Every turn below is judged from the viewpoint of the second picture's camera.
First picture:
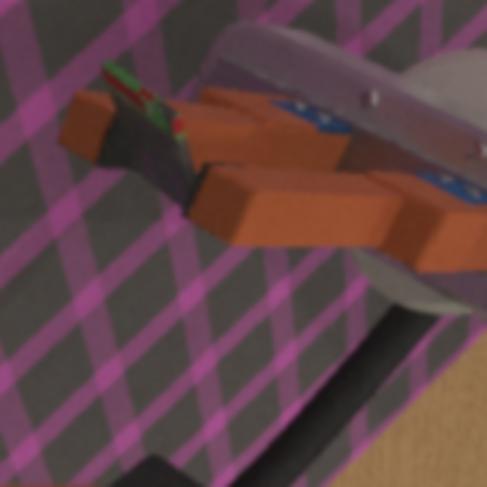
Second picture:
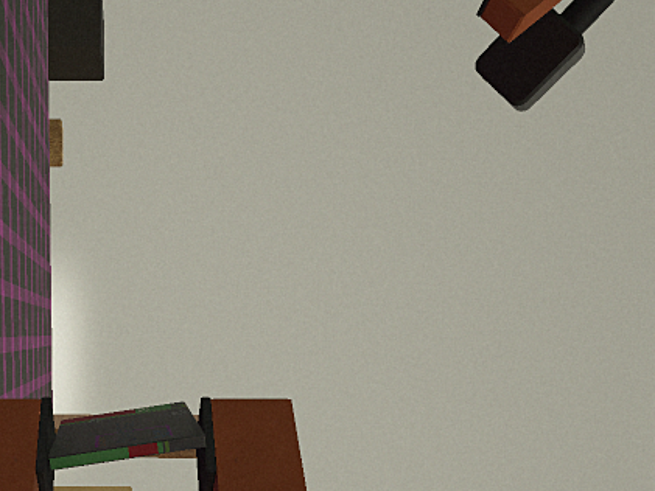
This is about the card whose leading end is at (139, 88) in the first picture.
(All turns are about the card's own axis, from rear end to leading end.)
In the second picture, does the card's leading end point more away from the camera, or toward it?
away
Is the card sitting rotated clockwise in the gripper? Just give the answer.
no
